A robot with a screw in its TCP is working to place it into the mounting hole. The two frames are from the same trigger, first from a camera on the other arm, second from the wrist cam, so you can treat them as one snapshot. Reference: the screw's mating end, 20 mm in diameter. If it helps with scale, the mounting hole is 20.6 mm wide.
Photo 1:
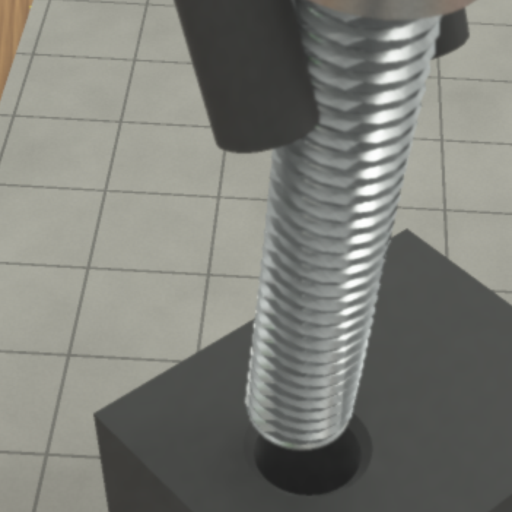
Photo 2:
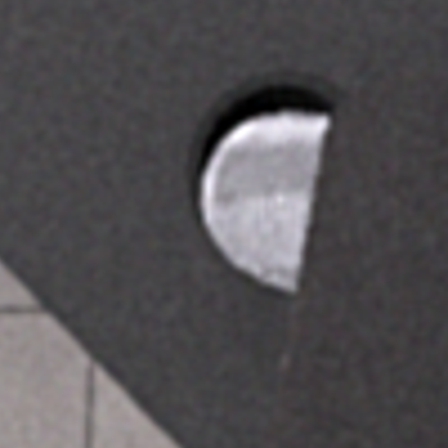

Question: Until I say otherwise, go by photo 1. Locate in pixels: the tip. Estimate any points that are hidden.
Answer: (298, 409)

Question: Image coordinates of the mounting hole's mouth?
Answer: (308, 446)

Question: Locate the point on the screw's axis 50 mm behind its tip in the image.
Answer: (331, 210)

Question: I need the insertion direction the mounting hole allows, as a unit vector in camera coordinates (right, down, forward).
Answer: [-0.04, 0.61, 0.79]

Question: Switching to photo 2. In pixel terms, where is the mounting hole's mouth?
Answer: (284, 167)

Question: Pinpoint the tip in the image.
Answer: (280, 194)

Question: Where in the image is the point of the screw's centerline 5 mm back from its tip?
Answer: (292, 197)

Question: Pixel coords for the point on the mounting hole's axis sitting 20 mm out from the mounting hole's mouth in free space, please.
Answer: (321, 190)

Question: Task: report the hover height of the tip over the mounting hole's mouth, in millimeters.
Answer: 7.9 mm

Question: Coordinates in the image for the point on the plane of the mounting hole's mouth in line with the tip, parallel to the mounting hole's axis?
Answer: (266, 185)

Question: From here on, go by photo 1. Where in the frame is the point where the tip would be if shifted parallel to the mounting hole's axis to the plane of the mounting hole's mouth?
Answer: (296, 437)

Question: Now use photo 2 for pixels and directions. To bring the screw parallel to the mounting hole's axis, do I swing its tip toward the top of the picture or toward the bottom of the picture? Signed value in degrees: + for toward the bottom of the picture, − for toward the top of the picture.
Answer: -4

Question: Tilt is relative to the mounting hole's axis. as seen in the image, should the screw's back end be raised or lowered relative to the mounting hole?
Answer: it should be lowered.

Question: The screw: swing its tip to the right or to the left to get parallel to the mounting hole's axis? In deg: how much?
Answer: Right, 4°

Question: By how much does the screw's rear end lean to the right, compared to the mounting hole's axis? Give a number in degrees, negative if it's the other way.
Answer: 4

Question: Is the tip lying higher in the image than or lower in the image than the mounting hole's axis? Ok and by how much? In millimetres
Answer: Lower, 2.1 mm

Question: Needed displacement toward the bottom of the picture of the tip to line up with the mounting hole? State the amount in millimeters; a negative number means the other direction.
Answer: -2.1

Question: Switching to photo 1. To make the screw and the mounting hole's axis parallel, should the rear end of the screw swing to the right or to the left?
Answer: Left

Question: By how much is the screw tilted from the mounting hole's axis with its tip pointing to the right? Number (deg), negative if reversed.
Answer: -4

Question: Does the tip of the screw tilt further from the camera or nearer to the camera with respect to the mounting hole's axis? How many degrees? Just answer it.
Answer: Further, 4°

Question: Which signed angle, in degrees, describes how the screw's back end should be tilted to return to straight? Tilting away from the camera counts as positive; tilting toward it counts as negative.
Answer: +4°
